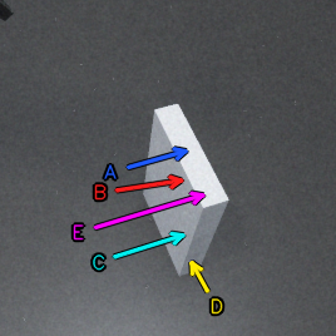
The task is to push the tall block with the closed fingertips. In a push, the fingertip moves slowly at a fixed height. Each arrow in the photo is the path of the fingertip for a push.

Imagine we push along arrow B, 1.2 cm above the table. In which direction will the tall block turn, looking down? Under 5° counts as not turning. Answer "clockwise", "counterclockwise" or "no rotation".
clockwise

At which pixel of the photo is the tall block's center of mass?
(178, 196)

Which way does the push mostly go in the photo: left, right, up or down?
right
